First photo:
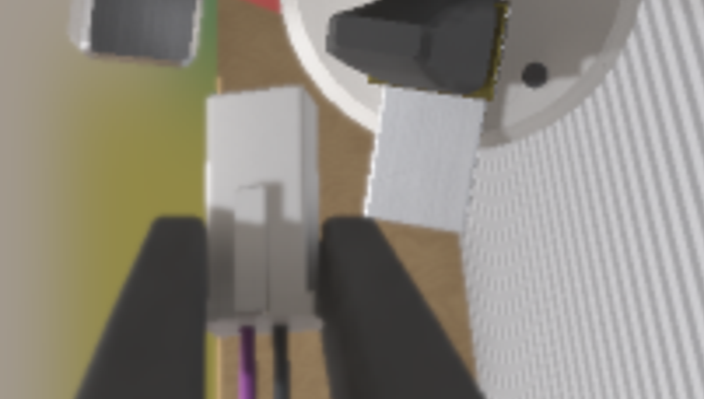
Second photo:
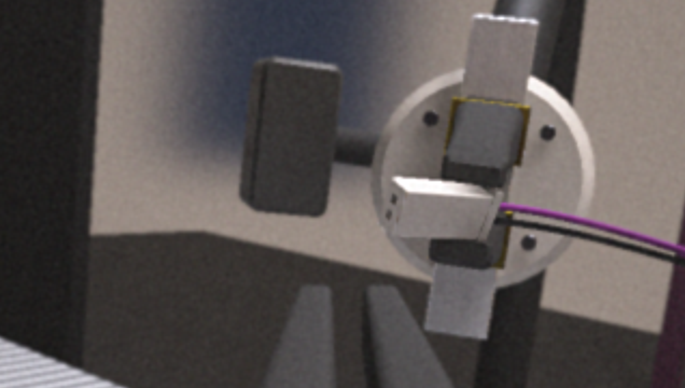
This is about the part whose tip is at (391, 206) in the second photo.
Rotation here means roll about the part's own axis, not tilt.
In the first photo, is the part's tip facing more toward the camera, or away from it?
Away
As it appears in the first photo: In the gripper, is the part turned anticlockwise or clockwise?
Anticlockwise
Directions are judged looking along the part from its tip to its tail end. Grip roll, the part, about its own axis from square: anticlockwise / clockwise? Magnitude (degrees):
18° clockwise
